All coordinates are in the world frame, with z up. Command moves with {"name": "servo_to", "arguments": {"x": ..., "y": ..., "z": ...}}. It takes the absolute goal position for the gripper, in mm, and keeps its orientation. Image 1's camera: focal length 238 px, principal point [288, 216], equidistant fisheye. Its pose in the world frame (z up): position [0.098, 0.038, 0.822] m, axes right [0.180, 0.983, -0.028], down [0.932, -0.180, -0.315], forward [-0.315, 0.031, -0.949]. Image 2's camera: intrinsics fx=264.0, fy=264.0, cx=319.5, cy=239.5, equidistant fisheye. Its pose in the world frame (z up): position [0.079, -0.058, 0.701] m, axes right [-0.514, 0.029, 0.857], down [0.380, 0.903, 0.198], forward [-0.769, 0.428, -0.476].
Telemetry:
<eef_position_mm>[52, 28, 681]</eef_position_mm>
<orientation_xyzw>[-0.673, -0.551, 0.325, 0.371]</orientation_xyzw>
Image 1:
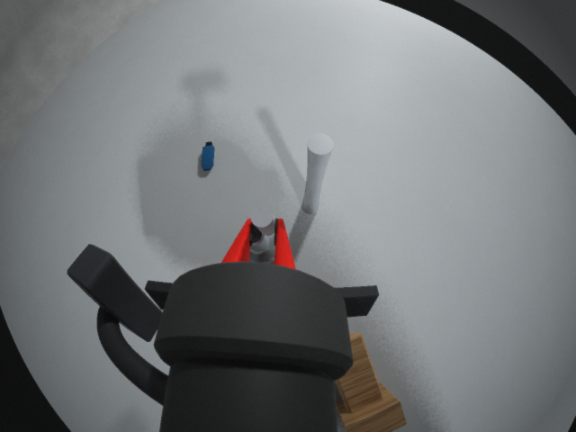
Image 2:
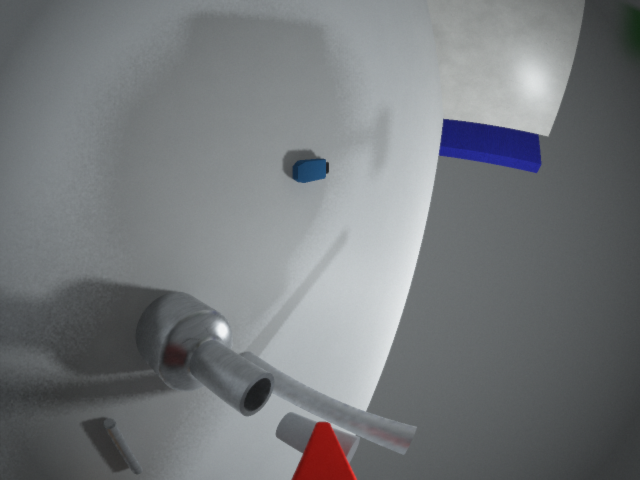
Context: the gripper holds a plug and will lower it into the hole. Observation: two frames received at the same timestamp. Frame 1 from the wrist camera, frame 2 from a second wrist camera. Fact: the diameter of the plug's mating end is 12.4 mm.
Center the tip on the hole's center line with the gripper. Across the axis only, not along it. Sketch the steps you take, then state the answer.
Now at [52, 28, 681]
Move by [0, -12, 0]
x: 52 + 0 = 52
y: 28 - 12 = 16
z: 681 + 0 = 681
=> {"name": "servo_to", "arguments": {"x": 52, "y": 16, "z": 681}}

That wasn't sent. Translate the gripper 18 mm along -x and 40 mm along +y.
{"name": "servo_to", "arguments": {"x": 34, "y": 68, "z": 681}}
